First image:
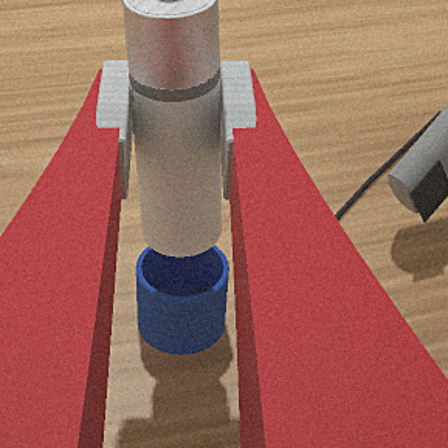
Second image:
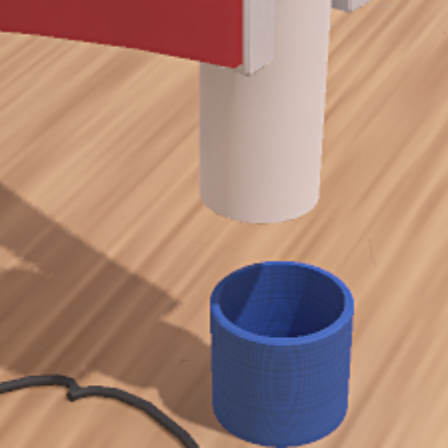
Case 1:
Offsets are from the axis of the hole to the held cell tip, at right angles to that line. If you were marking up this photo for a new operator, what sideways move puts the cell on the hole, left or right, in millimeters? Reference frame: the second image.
Right, 4.3 mm
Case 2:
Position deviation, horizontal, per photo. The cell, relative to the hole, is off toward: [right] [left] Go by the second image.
Left
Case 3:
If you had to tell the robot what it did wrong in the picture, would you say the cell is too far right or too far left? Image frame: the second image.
I'd say it's too far left.
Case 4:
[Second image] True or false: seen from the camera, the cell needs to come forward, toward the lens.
True
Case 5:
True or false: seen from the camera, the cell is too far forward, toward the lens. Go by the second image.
False
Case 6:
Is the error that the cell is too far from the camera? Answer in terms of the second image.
Yes
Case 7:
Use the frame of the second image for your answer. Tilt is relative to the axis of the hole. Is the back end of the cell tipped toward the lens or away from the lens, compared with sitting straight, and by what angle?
Away from the lens, 2°
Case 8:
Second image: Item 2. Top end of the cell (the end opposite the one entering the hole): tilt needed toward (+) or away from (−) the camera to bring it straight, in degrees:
2°
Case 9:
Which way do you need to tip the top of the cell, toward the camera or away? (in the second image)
toward
